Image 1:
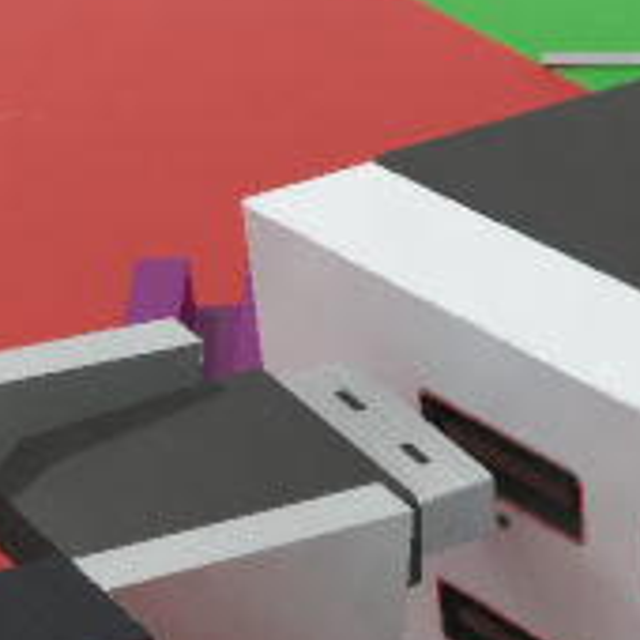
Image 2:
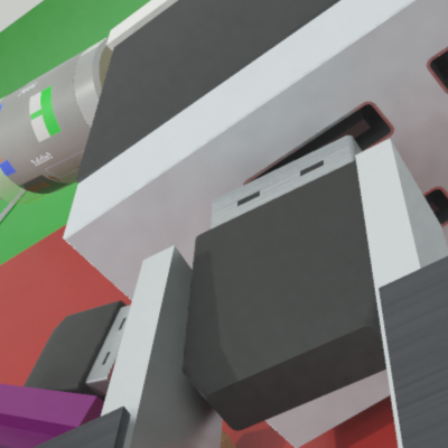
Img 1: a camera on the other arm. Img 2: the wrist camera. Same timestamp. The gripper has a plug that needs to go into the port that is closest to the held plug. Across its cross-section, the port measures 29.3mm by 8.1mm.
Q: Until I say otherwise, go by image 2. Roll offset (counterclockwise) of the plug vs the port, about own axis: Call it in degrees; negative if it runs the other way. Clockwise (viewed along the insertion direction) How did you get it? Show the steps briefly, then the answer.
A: Across its tip, its midline runs from [221, 215] to [360, 148]
Matched to the port, that would run from [227, 221] to [355, 141]
So it's rolled about 7° clockwise
Final answer: -7
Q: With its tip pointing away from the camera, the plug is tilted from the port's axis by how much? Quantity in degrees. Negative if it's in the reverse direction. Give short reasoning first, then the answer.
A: If it were straight, the plug would be seen about 35° from end-on
It's seen about 36° from end-on
Its rear end leans 36 - 35 = 1° away from the camera, so its tip points towards the camera
Final answer: -1
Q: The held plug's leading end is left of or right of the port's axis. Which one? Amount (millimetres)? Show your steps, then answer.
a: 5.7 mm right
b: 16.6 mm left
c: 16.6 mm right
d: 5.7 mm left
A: Tip at [289, 182], port at [317, 158]
Gap along the axis ≈ 7.1 mm
Pushed straight in, it lands at [287, 161]
Its miss has a component of 30.2 px left
Scale that way ≈ 5.28 px/mm
Offset = 30.2 / 5.28 = 5.7 mm
Final answer: d
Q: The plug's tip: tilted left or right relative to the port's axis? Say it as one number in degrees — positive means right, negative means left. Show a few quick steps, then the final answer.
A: Tip at [289, 182]
30 mm back along its center line: [296, 299]
If it were straight, that would be at [301, 296]
The difference has a component of 6.2 px left
At about 6.63 px/mm, that's 6.2 / 6.63 = 0.9 mm
Its rear end leans asin(0.9 / 30) = 2° that way, so its tip points right
Final answer: 2
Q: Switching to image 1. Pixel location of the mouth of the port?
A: [500, 465]
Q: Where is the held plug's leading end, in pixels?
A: [420, 444]
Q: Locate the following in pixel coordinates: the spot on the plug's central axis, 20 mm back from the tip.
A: [263, 497]
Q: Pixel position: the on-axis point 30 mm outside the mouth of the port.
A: [272, 550]
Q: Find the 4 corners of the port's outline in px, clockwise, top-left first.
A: [421, 390], [579, 477], [582, 544], [426, 454]
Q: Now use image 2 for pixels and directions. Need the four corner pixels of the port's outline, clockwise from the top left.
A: [243, 185], [369, 101], [393, 131], [268, 212]
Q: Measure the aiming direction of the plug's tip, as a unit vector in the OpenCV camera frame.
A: [-0.03, -0.45, 0.89]
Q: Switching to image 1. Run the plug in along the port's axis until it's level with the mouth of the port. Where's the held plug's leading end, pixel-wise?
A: [472, 425]
